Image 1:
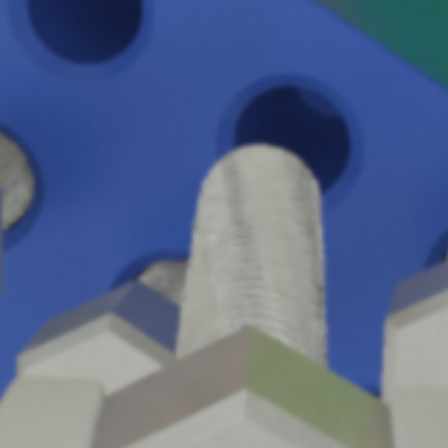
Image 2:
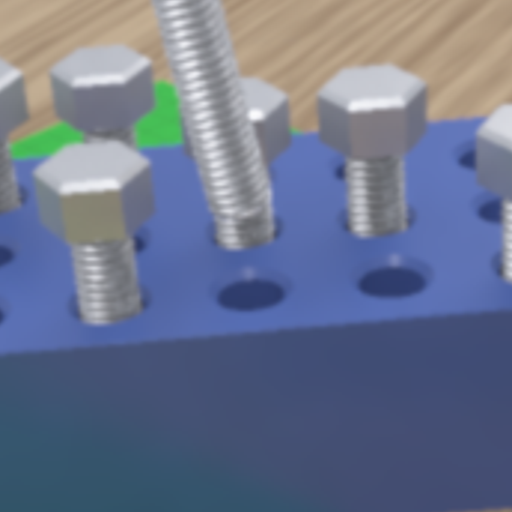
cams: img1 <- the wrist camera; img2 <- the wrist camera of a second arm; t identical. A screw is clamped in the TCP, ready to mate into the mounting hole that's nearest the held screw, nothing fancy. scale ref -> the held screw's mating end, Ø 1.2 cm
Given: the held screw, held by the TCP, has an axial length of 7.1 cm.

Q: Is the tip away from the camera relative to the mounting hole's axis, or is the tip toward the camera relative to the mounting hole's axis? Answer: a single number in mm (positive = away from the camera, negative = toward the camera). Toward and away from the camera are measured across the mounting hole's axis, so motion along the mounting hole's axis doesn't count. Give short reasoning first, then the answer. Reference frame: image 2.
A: Image 2: tip at (240, 203), mounting hole at (250, 288)
Image 1: tip at (260, 199), mounting hole at (289, 147)
Let g be the gap along the axis, d the offset away from image 2's camera, and s the offset to the right in image 2
s ≈ -0.4 mm
In image 2 it looks 15.8 mm out along the axis: 0.86 g + 0.5 d = 15.8
In image 1 it looks 5.9 mm out along the axis: 0.29 g + 0.96 d = 5.9
Solving: g = 18.0 mm, d = 0.7 mm
So: 0.7

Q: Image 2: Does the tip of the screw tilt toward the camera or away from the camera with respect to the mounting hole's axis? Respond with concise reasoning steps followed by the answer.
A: If it were straight, the screw would be seen about 63° from end-on
It's seen about 60° from end-on
Its rear end leans 63 - 60 = 3° toward the camera, so its tip points away from the camera
So: away

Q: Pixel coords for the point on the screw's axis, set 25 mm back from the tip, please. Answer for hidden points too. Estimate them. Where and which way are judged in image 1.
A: (255, 289)

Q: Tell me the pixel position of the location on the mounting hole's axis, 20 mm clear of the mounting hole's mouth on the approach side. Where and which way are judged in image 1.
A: (256, 197)

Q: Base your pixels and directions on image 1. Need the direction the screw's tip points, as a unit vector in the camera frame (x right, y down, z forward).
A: [-0.03, -0.26, 0.97]

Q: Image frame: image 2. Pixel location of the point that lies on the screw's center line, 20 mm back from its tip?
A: (215, 110)

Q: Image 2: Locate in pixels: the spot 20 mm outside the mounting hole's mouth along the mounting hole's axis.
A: (242, 195)

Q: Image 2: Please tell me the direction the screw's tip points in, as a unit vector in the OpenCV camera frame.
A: [0.24, 0.82, 0.52]

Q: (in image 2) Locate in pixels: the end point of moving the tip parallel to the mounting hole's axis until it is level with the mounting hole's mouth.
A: (247, 287)

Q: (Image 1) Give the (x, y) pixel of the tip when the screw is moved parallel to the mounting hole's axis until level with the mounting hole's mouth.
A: (289, 154)

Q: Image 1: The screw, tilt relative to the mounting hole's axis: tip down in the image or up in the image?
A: up

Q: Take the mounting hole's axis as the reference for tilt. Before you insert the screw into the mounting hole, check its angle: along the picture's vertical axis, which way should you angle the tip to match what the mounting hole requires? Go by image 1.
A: Down
